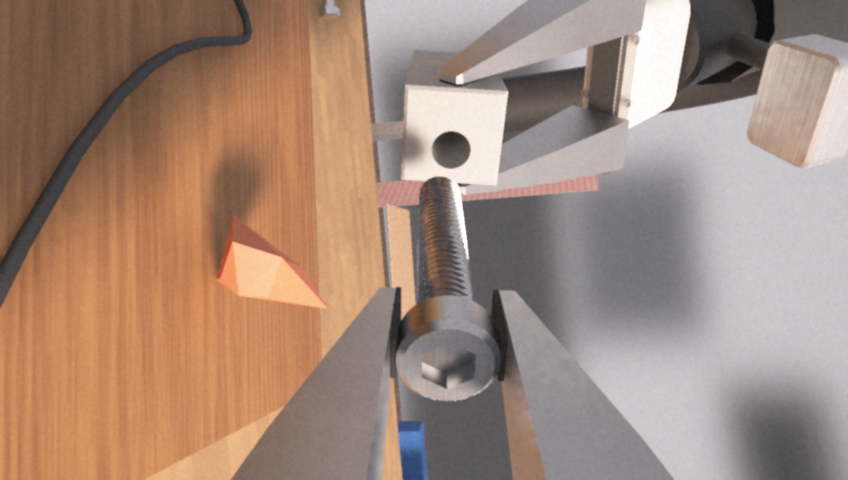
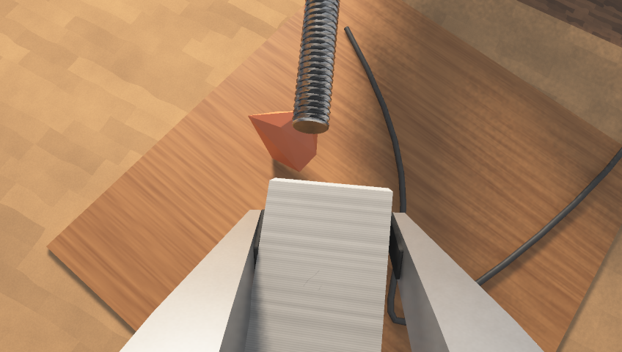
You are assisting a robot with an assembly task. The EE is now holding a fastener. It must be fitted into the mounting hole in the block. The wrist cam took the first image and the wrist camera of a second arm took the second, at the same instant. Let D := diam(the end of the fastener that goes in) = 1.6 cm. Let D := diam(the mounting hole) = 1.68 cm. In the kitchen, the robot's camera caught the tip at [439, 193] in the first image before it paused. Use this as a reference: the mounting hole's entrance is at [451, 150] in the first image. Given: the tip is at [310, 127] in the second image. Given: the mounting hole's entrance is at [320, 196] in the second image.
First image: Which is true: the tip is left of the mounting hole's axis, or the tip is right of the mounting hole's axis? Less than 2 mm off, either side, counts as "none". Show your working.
Tip at [439, 193], mounting hole at [451, 150]
Gap along the axis ≈ 29.8 mm
Pushed straight in, it lands at [439, 168]
Its miss has a component of 12.6 px left
Scale that way ≈ 2.33 px/mm
Offset = 12.6 / 2.33 = 5.4 mm
Final answer: left

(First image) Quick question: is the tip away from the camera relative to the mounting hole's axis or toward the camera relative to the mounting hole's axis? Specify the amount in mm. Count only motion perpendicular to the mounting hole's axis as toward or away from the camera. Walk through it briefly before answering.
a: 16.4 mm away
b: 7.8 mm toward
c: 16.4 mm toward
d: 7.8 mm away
The first image: tip at [439, 193], mounting hole at [451, 150]
The second image: tip at [310, 127], mounting hole at [320, 196]
Let g be the gap along the axis, d the offset away from the first image's camera, and s the offset to the right in the first image
s ≈ -5.4 mm
In the first image it looks 16.2 mm out along the axis: 0.3 g + 0.95 d + 0.03 s = 16.2
In the second image it looks 27.6 mm out along the axis: 0.97 g + 0.24 s = 27.6
Solving: g = 29.8 mm, d = 7.8 mm
Final answer: d

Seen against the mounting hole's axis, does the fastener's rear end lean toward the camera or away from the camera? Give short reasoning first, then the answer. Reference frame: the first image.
Tip at [439, 193]
50 mm back along its center line: [442, 259]
If it were straight, that would be at [439, 254]
The difference has a component of 5.3 px away from the camera
At about 2.86 px/mm, that's 5.3 / 2.86 = 1.9 mm
Its rear end leans asin(1.9 / 50) = 2° that way, so its tip points toward the camera
Final answer: away

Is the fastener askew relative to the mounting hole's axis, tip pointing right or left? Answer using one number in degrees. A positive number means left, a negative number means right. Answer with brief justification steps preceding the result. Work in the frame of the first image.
Tip at [439, 193]
50 mm back along its center line: [442, 259]
If it were straight, that would be at [439, 254]
The difference has a component of 2.7 px right
At about 3.25 px/mm, that's 2.7 / 3.25 = 0.8 mm
Its rear end leans asin(0.8 / 50) = 1° that way, so its tip points left
Final answer: 1
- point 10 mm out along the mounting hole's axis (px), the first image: [451, 157]
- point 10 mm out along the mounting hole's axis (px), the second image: [323, 171]
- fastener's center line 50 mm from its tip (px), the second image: [320, 23]
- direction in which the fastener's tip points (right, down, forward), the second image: [-0.09, 0.96, -0.27]
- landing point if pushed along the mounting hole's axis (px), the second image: [300, 196]

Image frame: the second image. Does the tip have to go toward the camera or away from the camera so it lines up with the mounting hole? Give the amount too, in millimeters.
toward, 5.7 mm

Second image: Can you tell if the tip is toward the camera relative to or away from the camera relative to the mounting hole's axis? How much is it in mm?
away, 5.7 mm
